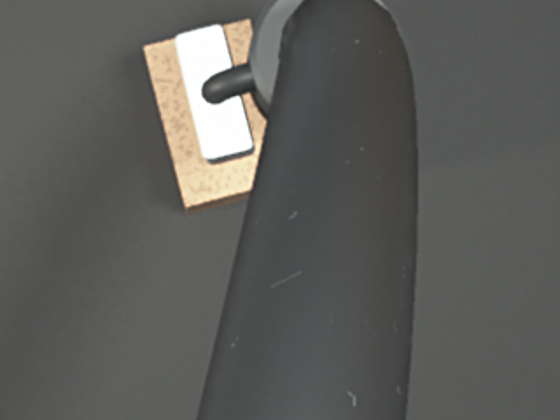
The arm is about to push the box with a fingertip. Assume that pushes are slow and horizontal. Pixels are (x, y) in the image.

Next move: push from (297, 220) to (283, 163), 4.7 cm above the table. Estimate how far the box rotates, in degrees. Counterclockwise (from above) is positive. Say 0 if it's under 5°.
15
